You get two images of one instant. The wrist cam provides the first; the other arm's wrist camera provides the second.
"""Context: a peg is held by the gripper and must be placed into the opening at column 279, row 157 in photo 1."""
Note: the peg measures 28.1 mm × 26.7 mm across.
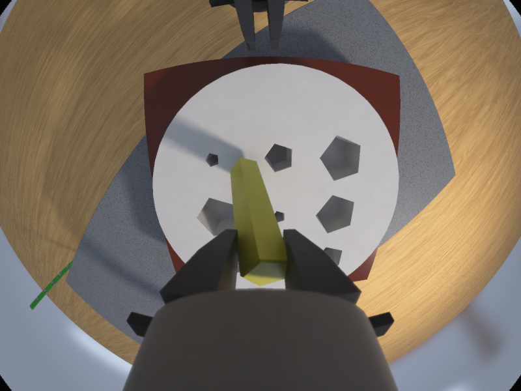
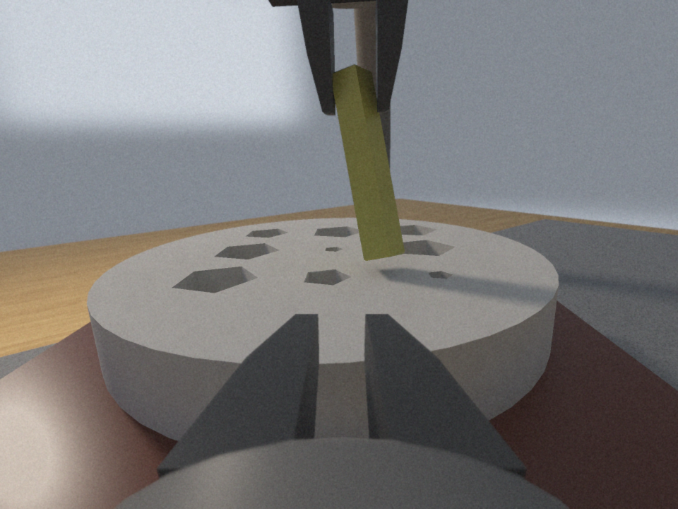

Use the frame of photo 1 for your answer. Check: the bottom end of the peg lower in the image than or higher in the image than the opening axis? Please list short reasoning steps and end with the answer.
Tip at (244, 169), opening at (279, 157)
Gap along the axis ≈ 9.2 mm
Pushed straight in, it lands at (245, 167)
Its miss has a component of 9.3 px toward the bottom of the picture
Scale that way ≈ 0.93 px/mm
Offset = 9.3 / 0.93 = 10.0 mm
So: lower

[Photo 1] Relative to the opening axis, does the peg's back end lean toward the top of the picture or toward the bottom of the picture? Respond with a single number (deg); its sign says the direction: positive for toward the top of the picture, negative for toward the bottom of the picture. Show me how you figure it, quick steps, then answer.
Tip at (244, 169)
50 mm back along its center line: (250, 197)
If it were straight, that would be at (239, 183)
The difference has a component of 15.4 px toward the bottom of the picture
At about 1.2 px/mm, that's 15.4 / 1.2 = 12.8 mm
Its back end leans asin(12.8 / 50) = 15° that way, so its tip points toward the top of the picture
So: -15

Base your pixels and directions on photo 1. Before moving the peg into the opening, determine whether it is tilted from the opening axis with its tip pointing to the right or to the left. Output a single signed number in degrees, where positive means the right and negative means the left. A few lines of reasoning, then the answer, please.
Tip at (244, 169)
50 mm back along its center line: (250, 197)
If it were straight, that would be at (239, 183)
The difference has a component of 10.4 px to the right
At about 1.26 px/mm, that's 10.4 / 1.26 = 8.3 mm
Its back end leans asin(8.3 / 50) = 10° that way, so its tip points to the left
So: -10
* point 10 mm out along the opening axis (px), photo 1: (280, 159)
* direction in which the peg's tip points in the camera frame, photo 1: [-0.16, -0.57, 0.80]
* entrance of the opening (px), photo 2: (326, 276)
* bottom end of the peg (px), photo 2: (382, 257)
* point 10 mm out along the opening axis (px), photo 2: (326, 261)
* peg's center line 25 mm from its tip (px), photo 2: (375, 219)
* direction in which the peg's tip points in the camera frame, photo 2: [0.18, 0.98, -0.02]
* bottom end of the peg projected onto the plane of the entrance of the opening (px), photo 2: (382, 271)
